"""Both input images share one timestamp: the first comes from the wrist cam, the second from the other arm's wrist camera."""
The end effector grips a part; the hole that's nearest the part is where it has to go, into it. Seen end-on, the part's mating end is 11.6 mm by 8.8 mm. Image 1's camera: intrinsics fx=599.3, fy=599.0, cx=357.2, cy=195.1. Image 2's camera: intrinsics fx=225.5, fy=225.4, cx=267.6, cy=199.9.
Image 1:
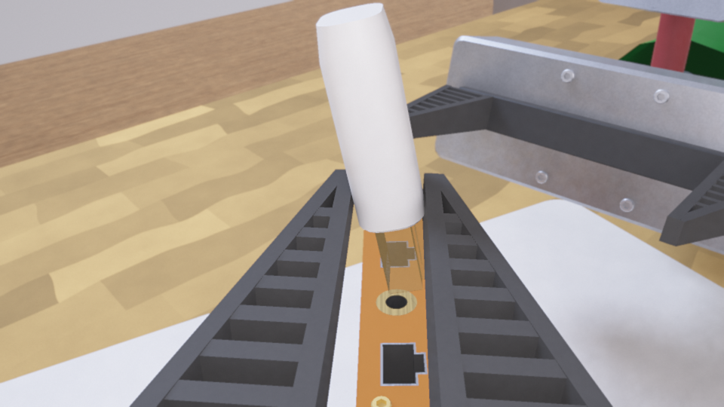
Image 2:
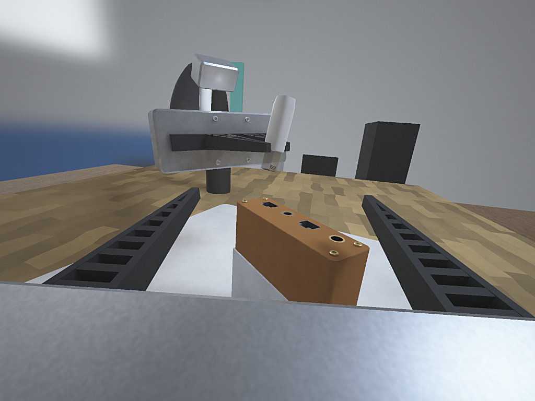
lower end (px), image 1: [406, 275]
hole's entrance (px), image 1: [398, 363]
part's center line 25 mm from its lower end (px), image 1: [382, 164]
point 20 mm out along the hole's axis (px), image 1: [397, 294]
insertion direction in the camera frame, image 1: [0.05, 0.87, 0.49]
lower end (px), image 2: [268, 170]
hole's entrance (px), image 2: [270, 204]
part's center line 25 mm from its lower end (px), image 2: [276, 137]
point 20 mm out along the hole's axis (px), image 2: [272, 179]
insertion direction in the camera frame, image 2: [-0.07, 0.95, 0.29]
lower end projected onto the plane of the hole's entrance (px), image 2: [266, 203]
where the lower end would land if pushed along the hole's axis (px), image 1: [407, 373]

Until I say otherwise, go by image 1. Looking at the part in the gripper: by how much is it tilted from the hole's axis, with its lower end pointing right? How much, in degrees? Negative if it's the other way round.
+10

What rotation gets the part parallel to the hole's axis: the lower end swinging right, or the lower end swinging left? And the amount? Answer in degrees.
10° left

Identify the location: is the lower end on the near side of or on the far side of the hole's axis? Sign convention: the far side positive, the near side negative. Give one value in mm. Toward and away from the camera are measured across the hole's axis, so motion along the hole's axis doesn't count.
-2.9

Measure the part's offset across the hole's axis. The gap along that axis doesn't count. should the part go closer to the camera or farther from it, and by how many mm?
farther from the camera, 2.9 mm

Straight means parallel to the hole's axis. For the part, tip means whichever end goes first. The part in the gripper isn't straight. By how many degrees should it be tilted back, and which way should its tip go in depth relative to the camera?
2°, tip away from the camera

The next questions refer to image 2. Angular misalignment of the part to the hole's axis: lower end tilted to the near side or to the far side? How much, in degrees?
4° to the near side

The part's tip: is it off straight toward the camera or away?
Toward, by 4°.
